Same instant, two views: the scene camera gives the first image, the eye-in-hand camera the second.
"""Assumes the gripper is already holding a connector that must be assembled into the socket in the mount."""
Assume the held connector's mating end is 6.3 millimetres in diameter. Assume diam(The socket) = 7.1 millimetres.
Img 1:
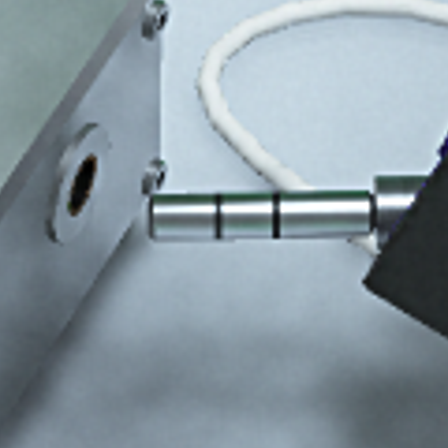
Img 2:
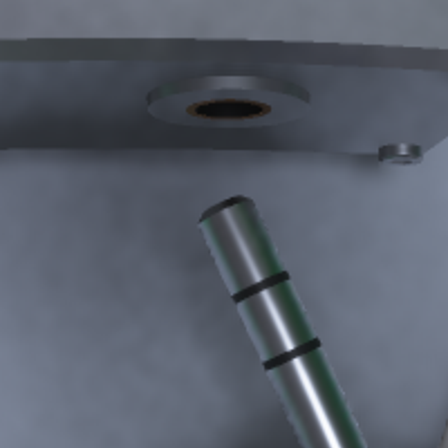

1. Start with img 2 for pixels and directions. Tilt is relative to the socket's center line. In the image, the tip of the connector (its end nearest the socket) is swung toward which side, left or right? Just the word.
left
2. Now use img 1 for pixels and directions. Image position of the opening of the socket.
(82, 185)
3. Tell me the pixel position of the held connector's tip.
(146, 217)
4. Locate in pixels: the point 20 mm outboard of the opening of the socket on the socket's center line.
(219, 232)
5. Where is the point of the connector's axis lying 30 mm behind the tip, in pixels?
(375, 213)
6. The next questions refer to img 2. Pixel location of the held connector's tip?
(221, 204)
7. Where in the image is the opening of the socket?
(228, 109)
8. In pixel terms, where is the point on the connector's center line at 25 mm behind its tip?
(324, 424)
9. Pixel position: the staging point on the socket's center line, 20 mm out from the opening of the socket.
(231, 301)
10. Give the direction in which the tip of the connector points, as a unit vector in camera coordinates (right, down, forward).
[-0.42, -0.91, 0.01]
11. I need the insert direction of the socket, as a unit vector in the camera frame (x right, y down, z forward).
[0.00, -1.00, -0.04]
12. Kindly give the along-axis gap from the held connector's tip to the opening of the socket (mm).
9.9 mm
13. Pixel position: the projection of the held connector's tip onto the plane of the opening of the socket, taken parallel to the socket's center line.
(219, 111)
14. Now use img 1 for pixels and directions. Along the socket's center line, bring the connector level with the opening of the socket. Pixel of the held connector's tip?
(79, 194)
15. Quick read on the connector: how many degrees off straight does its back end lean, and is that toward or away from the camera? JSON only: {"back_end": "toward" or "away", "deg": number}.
{"back_end": "away", "deg": 15}
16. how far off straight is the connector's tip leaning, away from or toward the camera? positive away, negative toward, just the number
-15°
